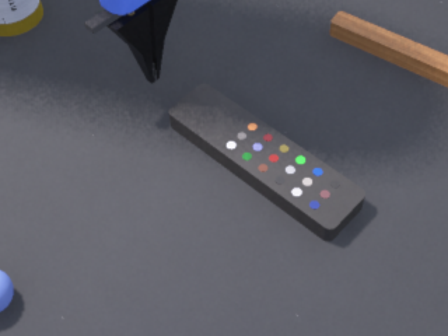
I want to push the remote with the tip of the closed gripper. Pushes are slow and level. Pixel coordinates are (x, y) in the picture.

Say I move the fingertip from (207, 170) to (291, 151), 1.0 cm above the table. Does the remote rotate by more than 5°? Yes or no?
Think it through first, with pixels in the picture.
In the picture, it goes mostly right.
The center of mass is at (261, 156).
The push's line passes through the center of mass.
Pushing right, through the center of mass, slides it with almost no turn.
Answer: No
